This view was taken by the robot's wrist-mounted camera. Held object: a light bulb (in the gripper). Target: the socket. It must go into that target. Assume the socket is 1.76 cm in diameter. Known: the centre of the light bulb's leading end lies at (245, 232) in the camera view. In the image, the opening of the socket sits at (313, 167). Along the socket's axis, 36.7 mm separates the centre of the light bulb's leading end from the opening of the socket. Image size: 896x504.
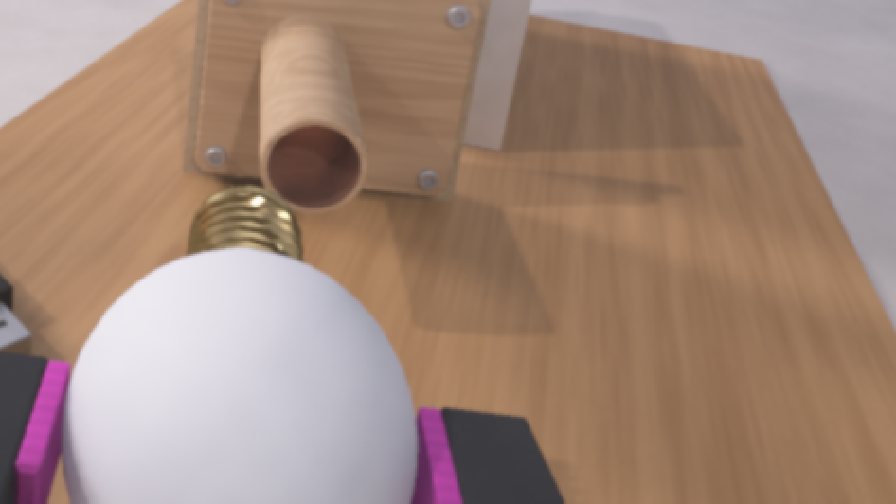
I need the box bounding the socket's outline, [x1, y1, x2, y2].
[267, 125, 361, 208]

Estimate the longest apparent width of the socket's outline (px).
94 px

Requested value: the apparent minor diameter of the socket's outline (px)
83 px

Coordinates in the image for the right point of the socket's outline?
(361, 166)

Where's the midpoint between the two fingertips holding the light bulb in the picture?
(238, 419)

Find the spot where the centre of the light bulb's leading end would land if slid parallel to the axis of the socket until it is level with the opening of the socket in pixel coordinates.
(249, 123)

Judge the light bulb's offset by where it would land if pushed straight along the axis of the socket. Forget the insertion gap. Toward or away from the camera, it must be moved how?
Away from the camera

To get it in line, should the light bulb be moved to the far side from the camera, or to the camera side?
To the far side from the camera, 9.5 mm.

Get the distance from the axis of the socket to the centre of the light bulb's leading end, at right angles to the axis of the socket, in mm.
15.1 mm
